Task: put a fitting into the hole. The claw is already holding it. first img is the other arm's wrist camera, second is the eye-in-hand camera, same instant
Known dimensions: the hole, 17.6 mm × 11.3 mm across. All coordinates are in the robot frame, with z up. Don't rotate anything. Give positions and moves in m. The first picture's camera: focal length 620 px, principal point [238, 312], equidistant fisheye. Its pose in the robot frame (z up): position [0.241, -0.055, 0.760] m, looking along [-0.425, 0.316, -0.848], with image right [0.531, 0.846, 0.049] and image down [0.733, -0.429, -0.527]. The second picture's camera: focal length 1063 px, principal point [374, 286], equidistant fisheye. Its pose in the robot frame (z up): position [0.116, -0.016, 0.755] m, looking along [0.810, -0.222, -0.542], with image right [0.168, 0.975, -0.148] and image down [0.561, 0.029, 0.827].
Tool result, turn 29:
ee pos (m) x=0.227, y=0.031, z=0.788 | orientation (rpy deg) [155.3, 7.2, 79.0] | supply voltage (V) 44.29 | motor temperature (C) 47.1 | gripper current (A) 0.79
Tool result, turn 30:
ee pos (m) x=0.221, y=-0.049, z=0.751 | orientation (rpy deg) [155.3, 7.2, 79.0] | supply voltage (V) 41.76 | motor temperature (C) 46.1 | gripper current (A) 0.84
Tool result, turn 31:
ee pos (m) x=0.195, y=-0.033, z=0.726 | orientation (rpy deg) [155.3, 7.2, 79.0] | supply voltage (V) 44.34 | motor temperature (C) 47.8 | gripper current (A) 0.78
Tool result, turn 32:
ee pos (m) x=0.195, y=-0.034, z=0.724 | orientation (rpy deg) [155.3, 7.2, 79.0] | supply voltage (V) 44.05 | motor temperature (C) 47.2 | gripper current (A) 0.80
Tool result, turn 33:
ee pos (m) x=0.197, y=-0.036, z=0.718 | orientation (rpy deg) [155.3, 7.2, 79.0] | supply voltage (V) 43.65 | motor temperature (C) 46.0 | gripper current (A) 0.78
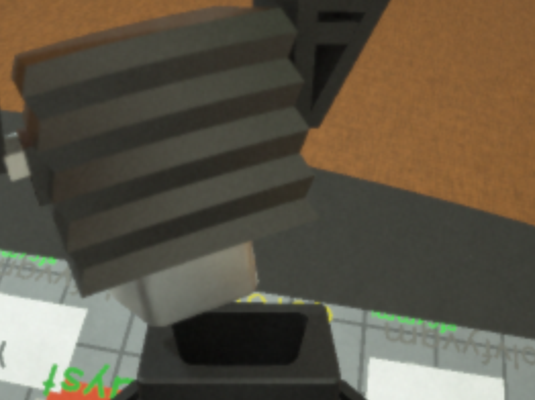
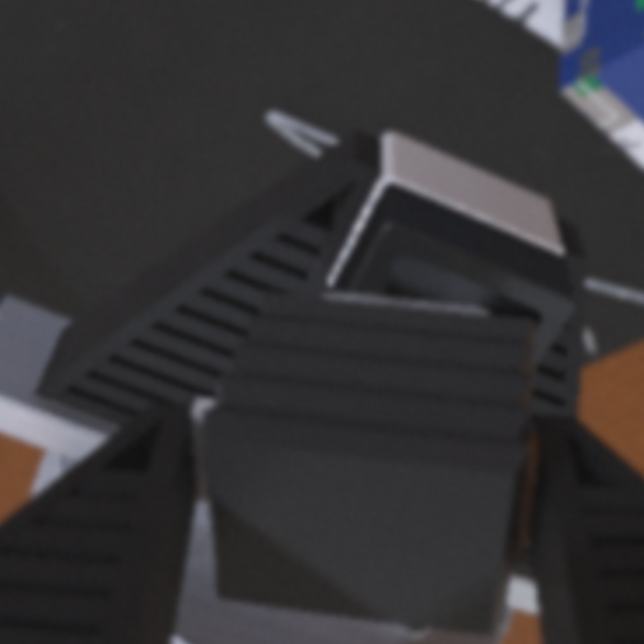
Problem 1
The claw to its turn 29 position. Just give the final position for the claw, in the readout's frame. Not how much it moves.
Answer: x=0.227, y=0.031, z=0.788
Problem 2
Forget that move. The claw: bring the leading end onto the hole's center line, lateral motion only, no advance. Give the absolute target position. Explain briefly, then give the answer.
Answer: Now at x=0.197, y=-0.036, z=0.718
Move by x=0.003, y=0.005, z=0.000
x: 0.197 + 0.003 = 0.200
y: -0.036 + 0.005 = -0.031
z: 0.718 + 0.000 = 0.718
Answer: x=0.200, y=-0.031, z=0.718
